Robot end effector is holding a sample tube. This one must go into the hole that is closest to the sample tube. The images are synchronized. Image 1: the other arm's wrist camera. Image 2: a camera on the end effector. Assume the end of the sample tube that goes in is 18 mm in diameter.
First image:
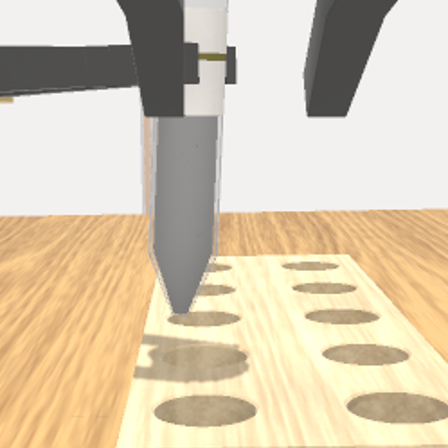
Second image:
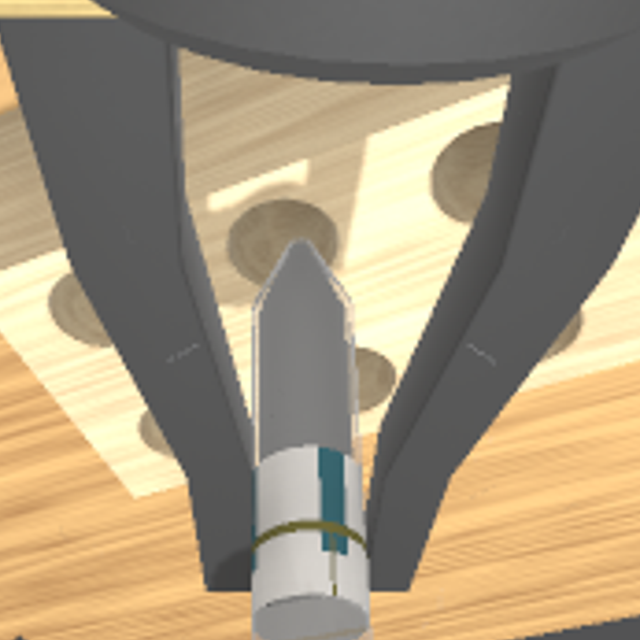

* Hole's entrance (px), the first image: (204,355)
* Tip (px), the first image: (180,315)
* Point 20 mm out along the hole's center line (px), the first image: (202,277)
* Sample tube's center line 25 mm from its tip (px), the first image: (184,220)
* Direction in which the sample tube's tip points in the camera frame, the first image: [-0.04, 1.00, 0.08]
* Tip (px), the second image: (300,247)
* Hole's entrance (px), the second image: (283,248)
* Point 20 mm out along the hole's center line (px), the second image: (285,320)
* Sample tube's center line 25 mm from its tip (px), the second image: (303,350)
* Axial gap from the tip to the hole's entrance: 9.1 mm
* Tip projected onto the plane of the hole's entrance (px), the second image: (298,215)
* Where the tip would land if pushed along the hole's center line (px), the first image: (181,349)
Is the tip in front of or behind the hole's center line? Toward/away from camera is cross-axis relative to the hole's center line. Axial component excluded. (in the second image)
In front
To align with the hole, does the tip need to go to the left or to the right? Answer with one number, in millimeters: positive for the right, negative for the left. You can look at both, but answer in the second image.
-3.3
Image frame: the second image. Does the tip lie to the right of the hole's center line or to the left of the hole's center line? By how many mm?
3.3 mm right
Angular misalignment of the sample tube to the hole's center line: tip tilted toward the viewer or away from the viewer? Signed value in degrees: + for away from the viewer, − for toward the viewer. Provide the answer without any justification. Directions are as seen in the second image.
-4
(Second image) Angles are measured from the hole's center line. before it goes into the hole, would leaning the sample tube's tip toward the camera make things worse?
yes
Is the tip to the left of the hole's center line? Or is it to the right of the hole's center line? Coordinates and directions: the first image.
Left
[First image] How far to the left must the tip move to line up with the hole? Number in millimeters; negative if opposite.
-6.0
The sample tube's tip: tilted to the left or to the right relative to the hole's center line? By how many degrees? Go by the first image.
3° left
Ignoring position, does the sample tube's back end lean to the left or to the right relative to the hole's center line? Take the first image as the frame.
Right
